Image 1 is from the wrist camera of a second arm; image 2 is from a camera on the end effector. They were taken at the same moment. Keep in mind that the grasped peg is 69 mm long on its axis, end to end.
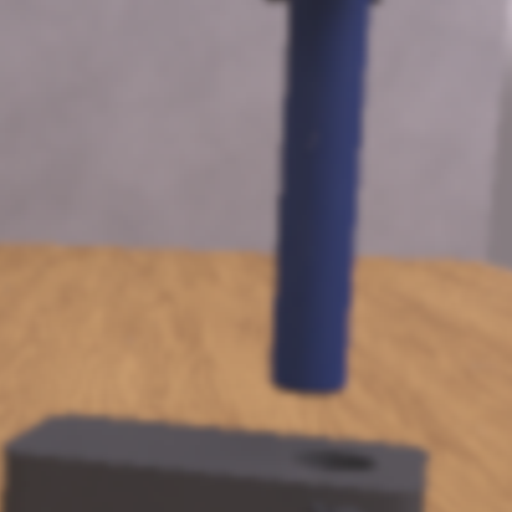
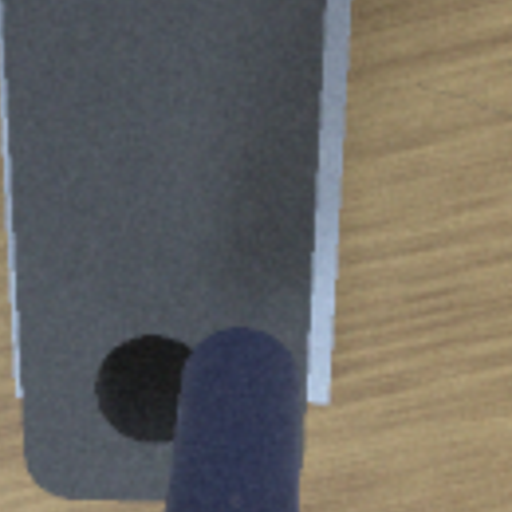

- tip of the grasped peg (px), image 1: (307, 389)
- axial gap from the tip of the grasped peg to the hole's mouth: 9 mm
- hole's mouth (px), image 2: (153, 390)
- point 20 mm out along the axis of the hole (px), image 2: (147, 476)
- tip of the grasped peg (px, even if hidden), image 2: (241, 378)
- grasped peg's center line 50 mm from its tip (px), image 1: (326, 54)
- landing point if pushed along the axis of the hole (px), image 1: (303, 443)
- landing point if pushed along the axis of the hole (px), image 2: (240, 345)
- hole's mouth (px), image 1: (333, 460)
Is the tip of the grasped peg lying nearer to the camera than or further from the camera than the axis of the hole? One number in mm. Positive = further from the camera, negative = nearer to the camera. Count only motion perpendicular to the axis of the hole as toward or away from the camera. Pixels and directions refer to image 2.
-6
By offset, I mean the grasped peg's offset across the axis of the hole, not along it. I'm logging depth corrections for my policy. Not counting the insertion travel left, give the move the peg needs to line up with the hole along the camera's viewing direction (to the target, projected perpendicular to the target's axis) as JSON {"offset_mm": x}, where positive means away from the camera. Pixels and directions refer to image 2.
{"offset_mm": 6}
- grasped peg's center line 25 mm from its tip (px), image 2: (232, 493)
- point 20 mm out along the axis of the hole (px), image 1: (342, 325)
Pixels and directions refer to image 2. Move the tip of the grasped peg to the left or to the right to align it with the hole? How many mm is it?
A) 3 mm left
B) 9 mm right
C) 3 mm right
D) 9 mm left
D
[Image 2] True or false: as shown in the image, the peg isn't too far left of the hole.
True
